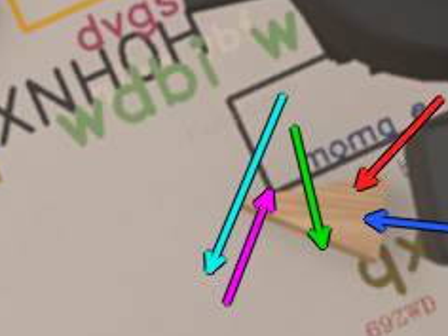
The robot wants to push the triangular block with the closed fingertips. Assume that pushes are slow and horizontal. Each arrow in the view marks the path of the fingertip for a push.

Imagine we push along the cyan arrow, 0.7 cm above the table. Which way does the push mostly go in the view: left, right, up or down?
down

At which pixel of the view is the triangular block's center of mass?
(332, 214)

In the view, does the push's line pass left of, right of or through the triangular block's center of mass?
Left of it

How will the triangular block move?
It slides, and turns counterclockwise by about 35° (seen from above).
